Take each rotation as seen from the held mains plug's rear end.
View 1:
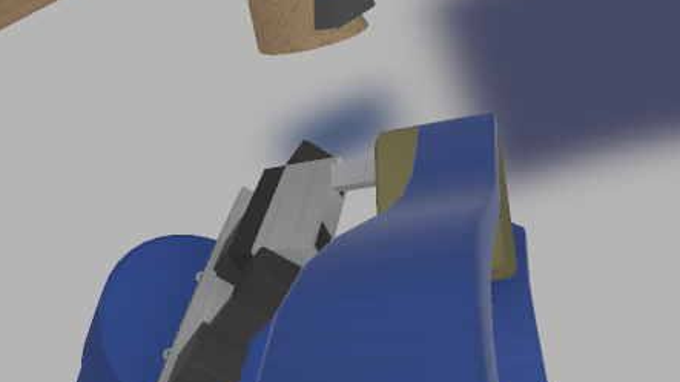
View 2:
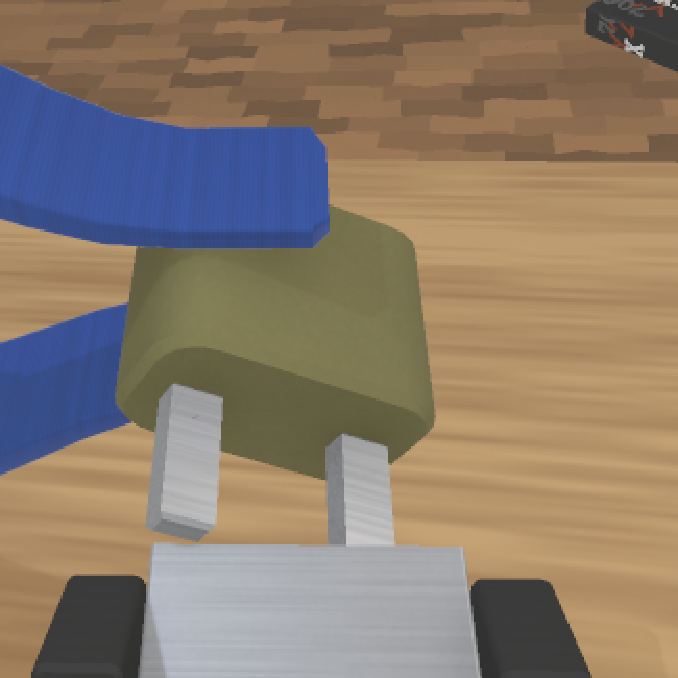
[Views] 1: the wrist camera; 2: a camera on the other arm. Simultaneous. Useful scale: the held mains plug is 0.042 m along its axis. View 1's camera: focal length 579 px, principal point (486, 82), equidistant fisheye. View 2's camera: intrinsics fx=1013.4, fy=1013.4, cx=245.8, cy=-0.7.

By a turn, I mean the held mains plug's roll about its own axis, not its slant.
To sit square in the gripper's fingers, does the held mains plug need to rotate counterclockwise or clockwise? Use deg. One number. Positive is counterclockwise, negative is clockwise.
-29
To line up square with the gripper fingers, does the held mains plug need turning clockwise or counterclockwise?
Clockwise
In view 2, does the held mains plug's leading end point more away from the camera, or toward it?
Toward
